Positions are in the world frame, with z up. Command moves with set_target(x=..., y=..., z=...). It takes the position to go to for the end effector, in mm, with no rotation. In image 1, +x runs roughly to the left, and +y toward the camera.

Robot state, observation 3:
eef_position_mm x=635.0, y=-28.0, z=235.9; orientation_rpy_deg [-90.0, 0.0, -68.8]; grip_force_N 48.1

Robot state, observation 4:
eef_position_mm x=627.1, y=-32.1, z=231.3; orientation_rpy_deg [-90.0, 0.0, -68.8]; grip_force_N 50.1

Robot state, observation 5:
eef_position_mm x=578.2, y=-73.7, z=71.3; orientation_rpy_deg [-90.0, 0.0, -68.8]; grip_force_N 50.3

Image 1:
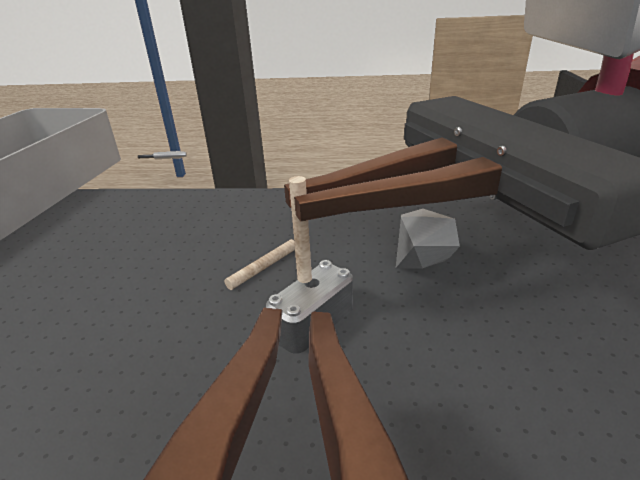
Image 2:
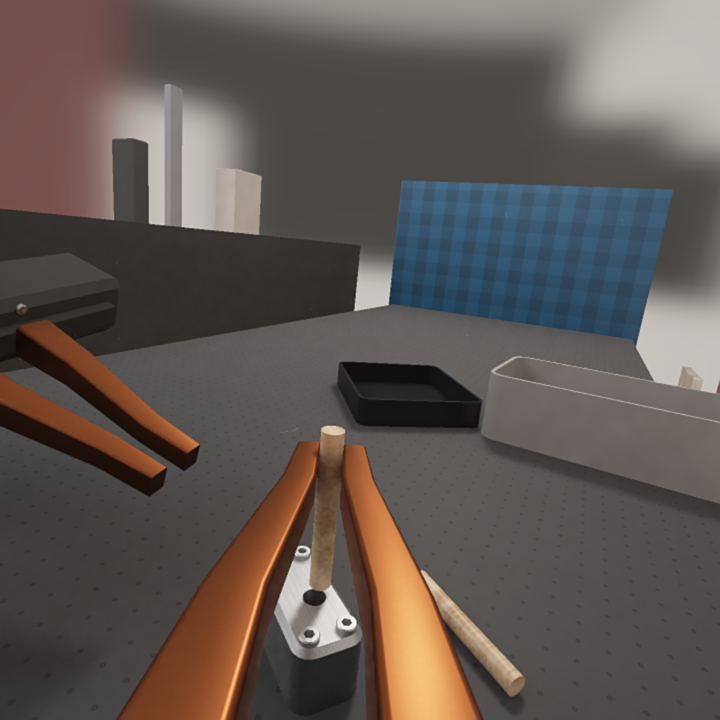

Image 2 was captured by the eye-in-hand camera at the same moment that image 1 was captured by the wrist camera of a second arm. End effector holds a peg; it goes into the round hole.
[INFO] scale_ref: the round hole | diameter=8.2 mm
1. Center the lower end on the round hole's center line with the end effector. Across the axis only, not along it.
set_target(x=574.6, y=-73.6, z=71.3)
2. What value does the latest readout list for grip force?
50.3 N
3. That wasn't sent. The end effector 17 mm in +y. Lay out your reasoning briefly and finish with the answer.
Now at x=578.2, y=-73.7, z=71.3
Move by x=0.0, y=17.0, z=0.0
x: 578.2 + 0.0 = 578.2
y: -73.7 + 17.0 = -56.7
z: 71.3 + 0.0 = 71.3
Final answer: set_target(x=578.2, y=-56.7, z=71.3)
